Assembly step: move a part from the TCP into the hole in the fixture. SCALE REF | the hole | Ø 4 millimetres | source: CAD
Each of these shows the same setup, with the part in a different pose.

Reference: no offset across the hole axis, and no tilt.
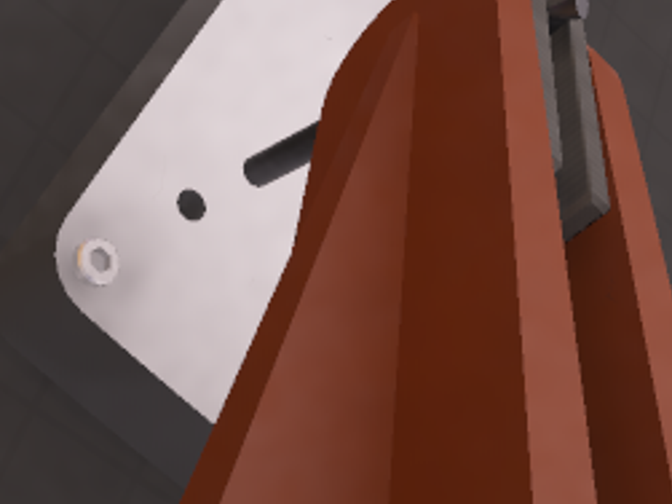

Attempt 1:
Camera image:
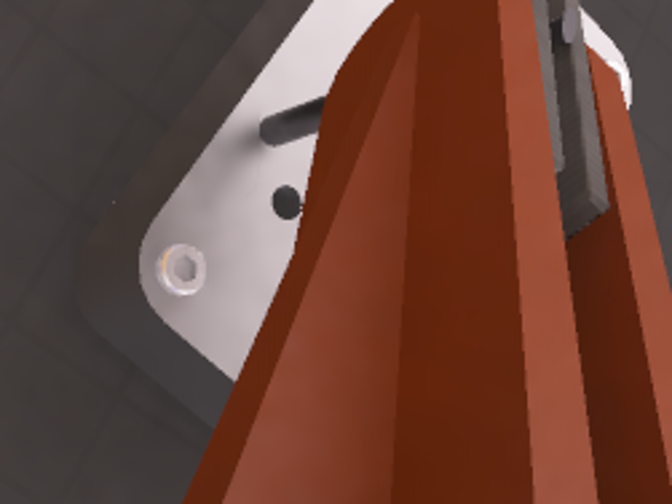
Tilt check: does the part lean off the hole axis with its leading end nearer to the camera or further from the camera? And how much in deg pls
1 deg nearer

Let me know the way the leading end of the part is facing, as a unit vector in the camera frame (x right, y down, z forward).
[-0.61, 0.26, 0.75]

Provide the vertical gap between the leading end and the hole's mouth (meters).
0.0002

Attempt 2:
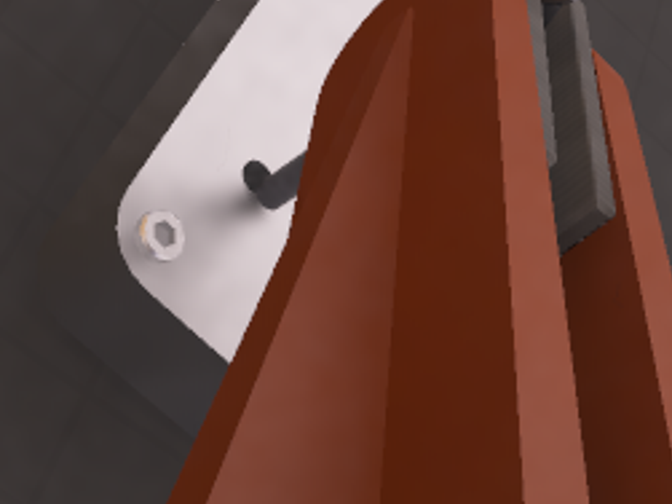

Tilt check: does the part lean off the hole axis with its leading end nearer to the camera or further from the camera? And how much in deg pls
0 deg

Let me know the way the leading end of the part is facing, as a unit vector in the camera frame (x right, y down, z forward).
[-0.62, 0.46, 0.64]

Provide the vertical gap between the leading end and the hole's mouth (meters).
0.0005

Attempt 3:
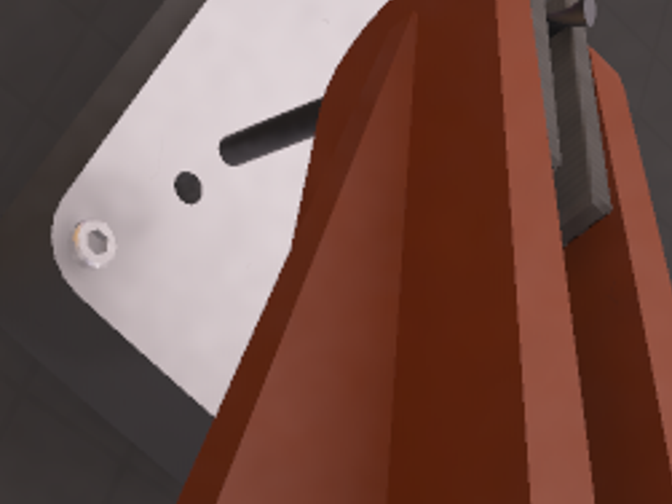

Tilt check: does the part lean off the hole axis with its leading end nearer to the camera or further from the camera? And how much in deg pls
2 deg nearer

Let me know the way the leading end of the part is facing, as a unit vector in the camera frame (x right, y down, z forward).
[-0.73, 0.32, 0.61]

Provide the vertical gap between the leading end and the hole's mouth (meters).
0.0104

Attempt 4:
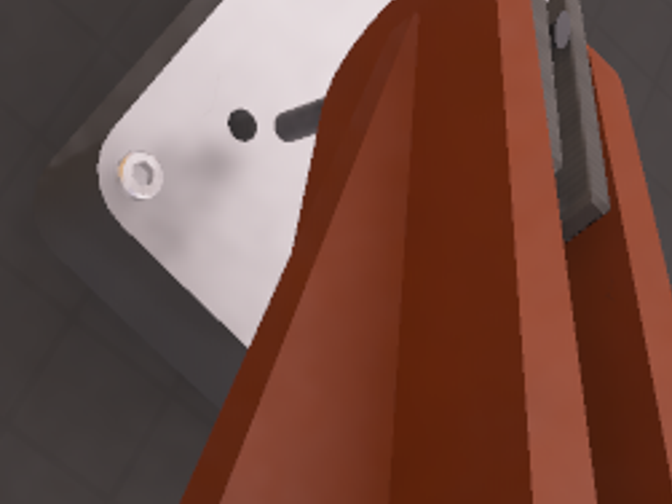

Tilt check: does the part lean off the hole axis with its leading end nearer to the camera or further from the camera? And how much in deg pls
6 deg further

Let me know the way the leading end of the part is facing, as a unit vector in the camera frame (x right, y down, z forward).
[-0.57, 0.25, 0.79]

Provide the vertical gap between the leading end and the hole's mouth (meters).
0.0063
